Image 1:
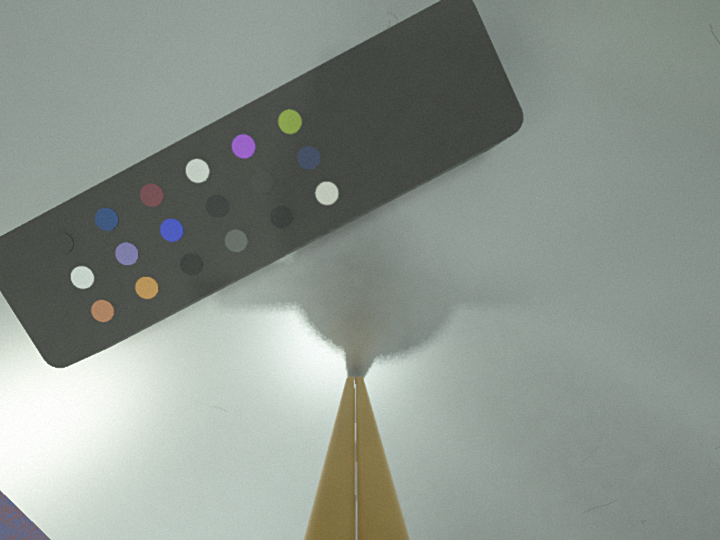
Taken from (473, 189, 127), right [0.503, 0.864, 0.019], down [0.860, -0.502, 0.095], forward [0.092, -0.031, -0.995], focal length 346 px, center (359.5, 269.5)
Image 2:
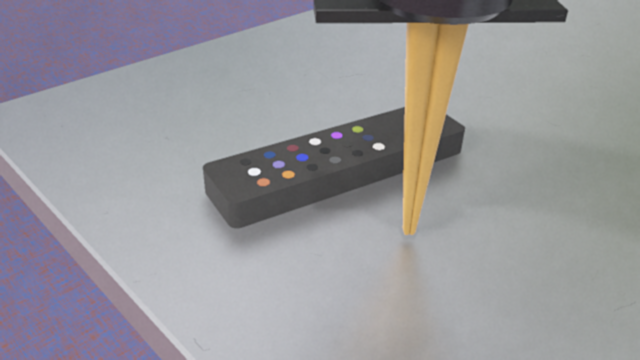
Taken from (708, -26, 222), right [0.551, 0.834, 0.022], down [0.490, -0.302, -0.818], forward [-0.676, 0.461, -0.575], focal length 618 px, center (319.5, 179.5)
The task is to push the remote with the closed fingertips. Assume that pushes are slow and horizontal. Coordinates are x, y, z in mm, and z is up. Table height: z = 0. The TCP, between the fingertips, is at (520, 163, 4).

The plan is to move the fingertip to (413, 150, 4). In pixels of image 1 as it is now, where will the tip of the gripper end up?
(165, 140)

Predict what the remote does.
It slides, and turns clockwise by about 35° (seen from above).

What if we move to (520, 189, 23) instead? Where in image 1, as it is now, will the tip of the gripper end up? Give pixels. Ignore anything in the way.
(428, 364)

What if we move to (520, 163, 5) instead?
(354, 382)

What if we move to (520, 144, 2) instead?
(312, 403)

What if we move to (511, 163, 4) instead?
(344, 362)
